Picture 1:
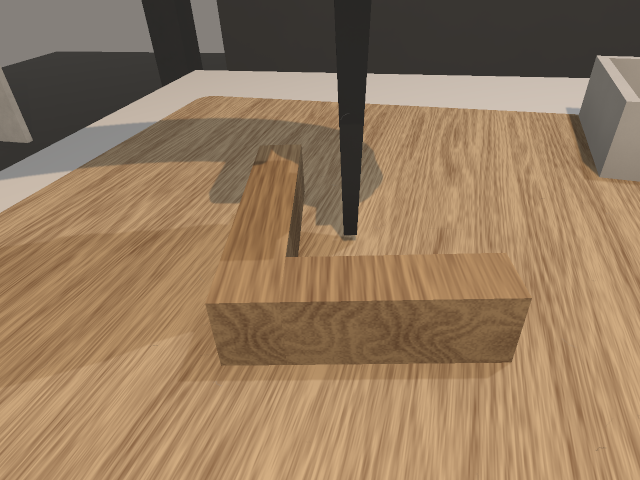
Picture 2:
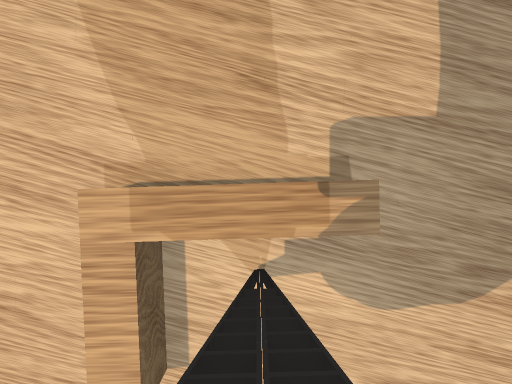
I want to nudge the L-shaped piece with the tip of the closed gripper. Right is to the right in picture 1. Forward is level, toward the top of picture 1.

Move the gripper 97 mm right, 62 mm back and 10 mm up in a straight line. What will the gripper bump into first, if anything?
Nothing
